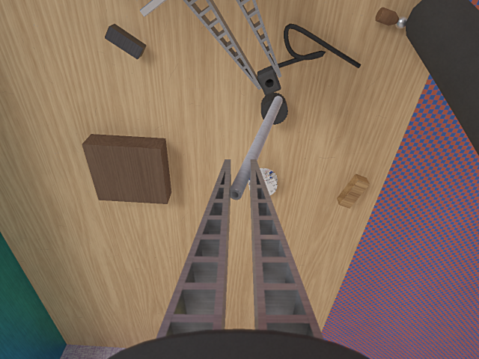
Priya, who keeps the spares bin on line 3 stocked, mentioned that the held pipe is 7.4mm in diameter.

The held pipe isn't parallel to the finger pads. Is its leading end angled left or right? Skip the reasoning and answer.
right
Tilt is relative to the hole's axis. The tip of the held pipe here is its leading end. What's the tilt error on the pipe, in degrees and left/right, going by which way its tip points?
15° right
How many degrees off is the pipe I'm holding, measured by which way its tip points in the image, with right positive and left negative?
15°
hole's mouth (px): [269, 83]
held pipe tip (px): [278, 100]
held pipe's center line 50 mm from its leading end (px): [266, 126]
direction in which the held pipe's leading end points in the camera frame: [0.27, -0.58, 0.77]
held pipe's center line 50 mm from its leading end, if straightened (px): [285, 126]
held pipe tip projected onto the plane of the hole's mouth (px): [274, 84]
